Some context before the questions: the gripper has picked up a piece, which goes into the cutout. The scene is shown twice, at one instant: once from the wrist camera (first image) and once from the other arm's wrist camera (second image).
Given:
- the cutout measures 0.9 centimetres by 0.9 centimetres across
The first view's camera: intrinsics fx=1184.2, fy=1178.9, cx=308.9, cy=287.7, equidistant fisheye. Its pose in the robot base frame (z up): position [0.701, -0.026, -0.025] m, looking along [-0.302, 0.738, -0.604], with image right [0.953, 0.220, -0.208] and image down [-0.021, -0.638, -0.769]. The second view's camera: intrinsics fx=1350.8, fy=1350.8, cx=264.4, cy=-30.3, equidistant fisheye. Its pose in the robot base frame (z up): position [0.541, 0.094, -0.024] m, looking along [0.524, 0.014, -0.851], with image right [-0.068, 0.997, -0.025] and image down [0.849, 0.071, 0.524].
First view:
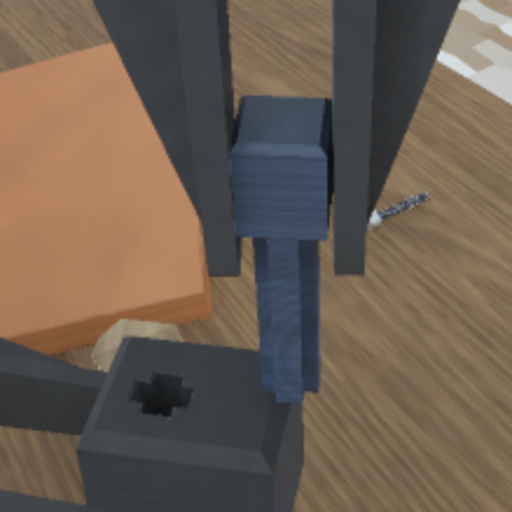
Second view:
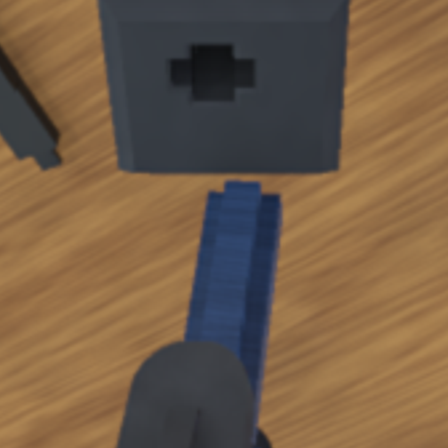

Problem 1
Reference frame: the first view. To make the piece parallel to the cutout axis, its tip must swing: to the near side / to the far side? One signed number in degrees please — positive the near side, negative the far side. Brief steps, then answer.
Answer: If it were straight, the piece would be seen about 47° from end-on
It's seen about 41° from end-on
Its tail end leans 47 - 41 = 6° to the near side, so its tip points to the far side
So: 6

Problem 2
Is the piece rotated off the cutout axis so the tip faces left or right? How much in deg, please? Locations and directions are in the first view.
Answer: 1 degree right

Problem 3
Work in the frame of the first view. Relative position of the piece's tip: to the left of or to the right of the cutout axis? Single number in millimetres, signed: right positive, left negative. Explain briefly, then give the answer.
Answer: Tip at (291, 381), cutout at (162, 392)
Gap along the axis ≈ 2.3 mm
Pushed straight in, it lands at (292, 392)
Its miss has a component of 129.6 px right
Scale that way ≈ 6.58 px/mm
Offset = 129.6 / 6.58 = 19.7 mm
So: 19.7

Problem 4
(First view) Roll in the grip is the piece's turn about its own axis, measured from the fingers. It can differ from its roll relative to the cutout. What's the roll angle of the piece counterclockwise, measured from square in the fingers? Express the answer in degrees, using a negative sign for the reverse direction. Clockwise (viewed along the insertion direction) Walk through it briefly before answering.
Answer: Across its tip, its midline runs from (263, 379) to (320, 382)
Square in the fingers, that would run from (263, 381) to (320, 381)
So it's rolled about 5° clockwise
So: -5

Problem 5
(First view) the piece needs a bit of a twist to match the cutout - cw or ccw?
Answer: cw
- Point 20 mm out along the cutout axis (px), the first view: (151, 290)
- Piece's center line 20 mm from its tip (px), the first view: (288, 286)
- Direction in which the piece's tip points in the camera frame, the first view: [0.01, 0.71, 0.70]
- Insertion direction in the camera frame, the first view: [0.00, 0.78, 0.62]
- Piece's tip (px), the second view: (245, 202)
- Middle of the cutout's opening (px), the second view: (212, 76)
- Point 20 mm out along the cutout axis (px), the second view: (207, 229)
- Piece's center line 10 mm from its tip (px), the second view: (235, 274)
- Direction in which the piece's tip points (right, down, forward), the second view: [0.10, -0.69, 0.72]
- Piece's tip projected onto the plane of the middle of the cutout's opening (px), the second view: (246, 187)

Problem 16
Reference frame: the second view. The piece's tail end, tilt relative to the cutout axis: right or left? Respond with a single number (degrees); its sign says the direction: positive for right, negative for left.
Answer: -6

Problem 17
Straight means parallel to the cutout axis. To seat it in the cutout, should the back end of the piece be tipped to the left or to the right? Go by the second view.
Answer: right
